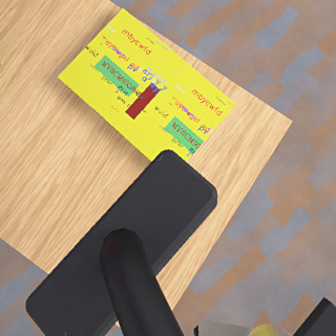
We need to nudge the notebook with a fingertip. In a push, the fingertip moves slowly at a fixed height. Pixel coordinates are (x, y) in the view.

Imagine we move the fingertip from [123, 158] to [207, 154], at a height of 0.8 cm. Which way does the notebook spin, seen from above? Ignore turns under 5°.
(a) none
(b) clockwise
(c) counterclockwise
c
